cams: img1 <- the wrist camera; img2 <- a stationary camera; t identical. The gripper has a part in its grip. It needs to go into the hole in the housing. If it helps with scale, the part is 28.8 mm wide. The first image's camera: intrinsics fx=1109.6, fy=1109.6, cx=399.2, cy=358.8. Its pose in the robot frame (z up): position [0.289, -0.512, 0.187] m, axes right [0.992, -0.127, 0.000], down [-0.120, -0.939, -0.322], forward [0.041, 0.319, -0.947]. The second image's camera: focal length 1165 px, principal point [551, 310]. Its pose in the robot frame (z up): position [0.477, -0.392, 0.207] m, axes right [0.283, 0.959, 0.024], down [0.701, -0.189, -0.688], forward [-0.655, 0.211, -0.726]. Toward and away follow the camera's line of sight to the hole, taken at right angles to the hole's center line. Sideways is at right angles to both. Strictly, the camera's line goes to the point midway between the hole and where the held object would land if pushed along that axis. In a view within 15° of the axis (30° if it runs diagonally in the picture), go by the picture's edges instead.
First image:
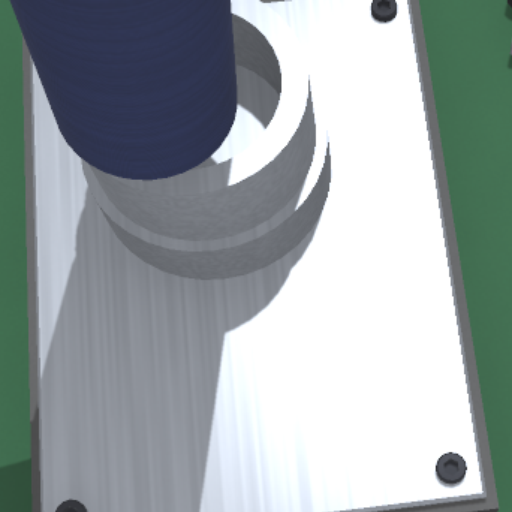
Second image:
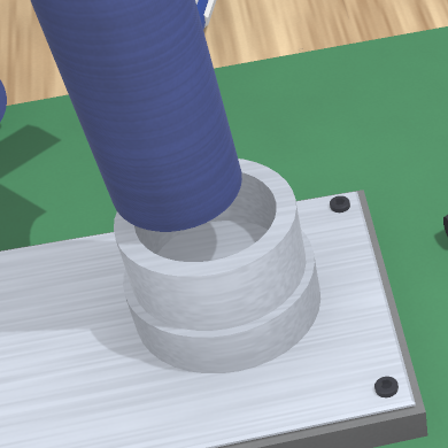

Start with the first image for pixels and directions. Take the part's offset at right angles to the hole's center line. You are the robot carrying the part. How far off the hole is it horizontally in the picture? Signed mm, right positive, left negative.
-6.8 mm

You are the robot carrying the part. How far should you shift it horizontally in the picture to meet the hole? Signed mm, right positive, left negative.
+6.8 mm

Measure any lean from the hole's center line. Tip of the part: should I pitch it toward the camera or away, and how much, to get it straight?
Toward, 3°

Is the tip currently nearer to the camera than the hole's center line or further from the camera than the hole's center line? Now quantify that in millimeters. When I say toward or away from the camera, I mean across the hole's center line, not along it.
3.4 mm nearer

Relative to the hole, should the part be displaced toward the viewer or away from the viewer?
Away from the viewer

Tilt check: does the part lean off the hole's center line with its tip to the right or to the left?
left

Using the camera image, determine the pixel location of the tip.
[146, 98]

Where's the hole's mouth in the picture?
[186, 85]

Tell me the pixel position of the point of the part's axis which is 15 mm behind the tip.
[134, 44]

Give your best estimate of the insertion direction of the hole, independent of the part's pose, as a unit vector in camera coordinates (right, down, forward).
[0.00, 0.32, 0.95]

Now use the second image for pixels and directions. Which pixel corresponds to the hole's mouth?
[206, 213]

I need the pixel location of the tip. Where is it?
[177, 183]

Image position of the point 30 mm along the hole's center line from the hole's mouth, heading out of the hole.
[178, 105]

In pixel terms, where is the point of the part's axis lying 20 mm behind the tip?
[155, 118]

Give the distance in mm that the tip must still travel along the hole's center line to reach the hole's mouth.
5.1 mm

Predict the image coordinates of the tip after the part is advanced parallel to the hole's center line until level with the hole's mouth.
[181, 201]

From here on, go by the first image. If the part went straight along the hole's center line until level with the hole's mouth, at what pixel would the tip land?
[152, 115]
